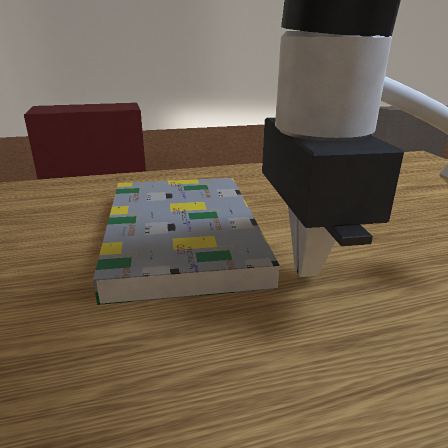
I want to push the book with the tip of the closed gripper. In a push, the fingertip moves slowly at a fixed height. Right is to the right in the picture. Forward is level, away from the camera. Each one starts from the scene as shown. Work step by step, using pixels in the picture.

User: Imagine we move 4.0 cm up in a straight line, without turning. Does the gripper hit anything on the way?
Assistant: Path of the gripper's tip: (306, 272) to (311, 227)
Height above the table: 0.7 cm to 4.7 cm
Nothing is in the way.
Answer: No

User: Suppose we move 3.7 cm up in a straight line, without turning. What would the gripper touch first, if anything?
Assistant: Path of the gripper's tip: (306, 272) to (311, 230)
Height above the table: 0.7 cm to 4.4 cm
Nothing is in the way.
Answer: Nothing
